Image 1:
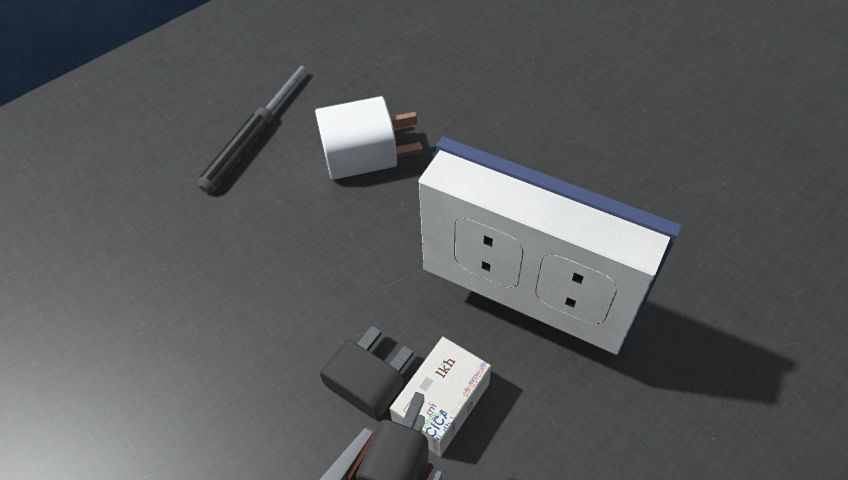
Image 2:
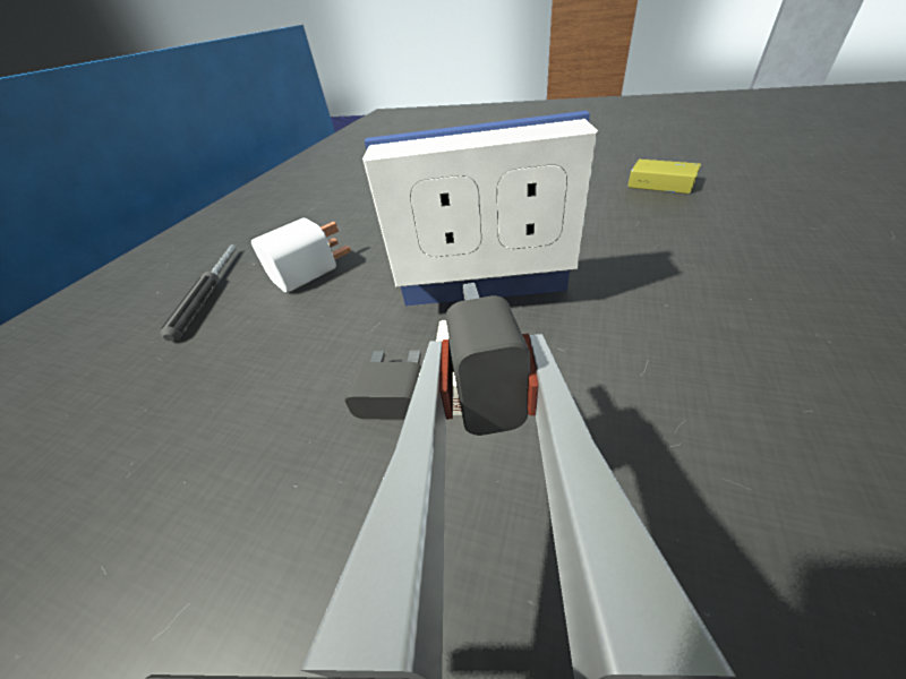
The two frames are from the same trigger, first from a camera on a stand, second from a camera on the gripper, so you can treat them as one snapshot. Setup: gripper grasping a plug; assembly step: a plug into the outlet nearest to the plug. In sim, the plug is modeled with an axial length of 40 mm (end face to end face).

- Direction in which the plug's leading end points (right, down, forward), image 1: [0.37, -0.74, 0.56]
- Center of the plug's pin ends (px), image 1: (420,406)
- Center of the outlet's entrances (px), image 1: (487,254)
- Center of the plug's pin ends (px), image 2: (471,314)
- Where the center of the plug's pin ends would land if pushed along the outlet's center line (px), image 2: (463,216)
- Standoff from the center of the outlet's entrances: 83.8 mm

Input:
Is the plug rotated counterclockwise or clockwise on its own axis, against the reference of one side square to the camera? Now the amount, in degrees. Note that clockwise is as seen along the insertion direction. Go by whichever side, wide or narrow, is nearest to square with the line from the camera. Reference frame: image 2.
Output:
8.5 degrees clockwise
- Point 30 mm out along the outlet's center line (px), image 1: (459,301)

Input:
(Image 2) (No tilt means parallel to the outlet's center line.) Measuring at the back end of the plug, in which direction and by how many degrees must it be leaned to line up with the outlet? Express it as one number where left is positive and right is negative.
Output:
+6.9°

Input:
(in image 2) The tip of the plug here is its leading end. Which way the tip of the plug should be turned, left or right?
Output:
It should be turned to the right.
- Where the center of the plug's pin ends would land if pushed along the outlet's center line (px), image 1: (503,260)
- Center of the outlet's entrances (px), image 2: (447,219)
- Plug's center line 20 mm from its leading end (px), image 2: (481,349)
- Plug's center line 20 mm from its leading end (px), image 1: (402,450)
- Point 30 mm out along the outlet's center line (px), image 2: (447,247)

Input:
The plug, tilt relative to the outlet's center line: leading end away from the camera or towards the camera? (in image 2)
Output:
Away

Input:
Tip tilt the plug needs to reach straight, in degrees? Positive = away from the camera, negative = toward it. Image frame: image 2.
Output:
-3.0°
